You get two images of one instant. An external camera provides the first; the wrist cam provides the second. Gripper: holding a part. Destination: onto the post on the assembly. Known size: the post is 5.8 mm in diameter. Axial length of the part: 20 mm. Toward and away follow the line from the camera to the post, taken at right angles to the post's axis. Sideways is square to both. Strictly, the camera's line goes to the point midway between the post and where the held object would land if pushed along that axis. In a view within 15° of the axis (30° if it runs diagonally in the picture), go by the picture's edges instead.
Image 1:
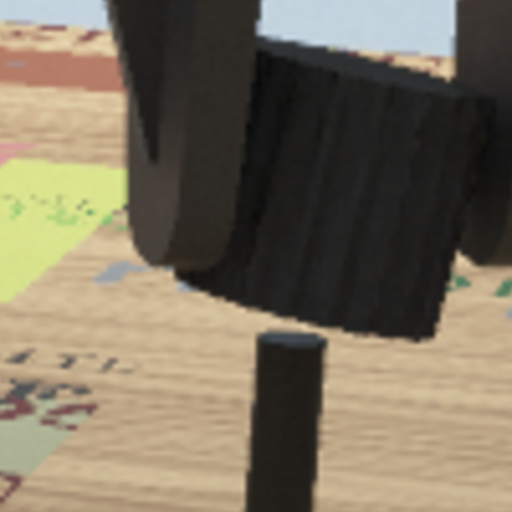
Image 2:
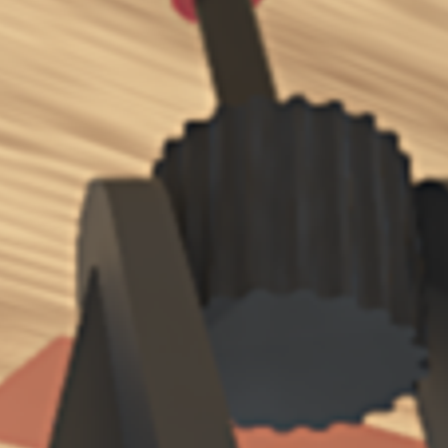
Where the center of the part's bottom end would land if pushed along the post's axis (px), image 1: [301, 344]

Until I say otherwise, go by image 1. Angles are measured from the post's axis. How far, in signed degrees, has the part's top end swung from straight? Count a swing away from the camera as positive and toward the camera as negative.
+3.7°

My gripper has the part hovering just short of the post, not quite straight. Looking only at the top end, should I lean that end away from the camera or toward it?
Toward the camera.
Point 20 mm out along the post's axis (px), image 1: [310, 94]
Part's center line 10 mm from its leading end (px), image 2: [279, 268]
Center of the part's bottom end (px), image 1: [304, 305]
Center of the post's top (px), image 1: [292, 337]

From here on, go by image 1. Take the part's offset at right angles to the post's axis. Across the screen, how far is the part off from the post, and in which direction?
0.8 mm to the right

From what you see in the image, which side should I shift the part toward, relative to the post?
The left
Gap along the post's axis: 3.1 mm
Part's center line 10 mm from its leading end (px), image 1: [334, 185]

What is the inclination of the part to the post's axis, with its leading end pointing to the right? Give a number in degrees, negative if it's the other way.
-9.8

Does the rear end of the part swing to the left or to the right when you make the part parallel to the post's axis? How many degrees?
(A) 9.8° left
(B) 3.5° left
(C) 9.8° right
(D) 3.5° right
A
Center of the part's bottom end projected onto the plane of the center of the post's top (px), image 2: [271, 149]
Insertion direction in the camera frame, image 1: [-0.04, 0.94, 0.33]
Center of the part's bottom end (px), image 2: [278, 177]
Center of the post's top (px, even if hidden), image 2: [264, 166]

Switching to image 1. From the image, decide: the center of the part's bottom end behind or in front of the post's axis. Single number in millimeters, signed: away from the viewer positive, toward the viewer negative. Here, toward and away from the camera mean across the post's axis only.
-2.3

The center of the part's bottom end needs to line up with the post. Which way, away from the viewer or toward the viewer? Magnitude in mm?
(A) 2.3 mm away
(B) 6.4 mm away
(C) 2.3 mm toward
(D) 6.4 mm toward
A

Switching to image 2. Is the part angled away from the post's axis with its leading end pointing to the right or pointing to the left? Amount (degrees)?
9.8° right

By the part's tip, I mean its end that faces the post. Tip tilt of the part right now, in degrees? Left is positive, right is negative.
-9.8°
